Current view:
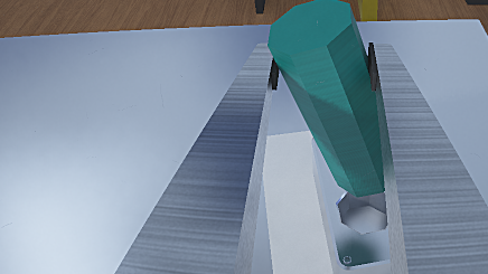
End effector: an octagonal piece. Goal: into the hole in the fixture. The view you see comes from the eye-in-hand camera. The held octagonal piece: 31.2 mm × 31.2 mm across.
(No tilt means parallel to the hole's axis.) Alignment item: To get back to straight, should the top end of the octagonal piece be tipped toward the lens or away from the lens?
The top end should be tipped 4° away from the lens.
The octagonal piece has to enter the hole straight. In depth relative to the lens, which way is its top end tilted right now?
Toward the lens
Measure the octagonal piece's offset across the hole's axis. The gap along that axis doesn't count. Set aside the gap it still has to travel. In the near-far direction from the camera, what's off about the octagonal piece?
It's too near the camera.
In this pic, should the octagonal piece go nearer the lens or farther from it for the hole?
Farther
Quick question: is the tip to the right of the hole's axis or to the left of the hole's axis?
Left
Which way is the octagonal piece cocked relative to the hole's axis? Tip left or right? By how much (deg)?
16° right
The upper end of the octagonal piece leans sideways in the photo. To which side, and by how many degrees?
Left, 16°
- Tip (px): [368, 168]
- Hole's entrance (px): [366, 208]
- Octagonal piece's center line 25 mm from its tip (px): [355, 136]
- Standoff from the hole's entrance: 45.3 mm
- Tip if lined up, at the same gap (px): [371, 157]
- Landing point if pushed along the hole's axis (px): [363, 218]
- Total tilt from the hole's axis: 17°
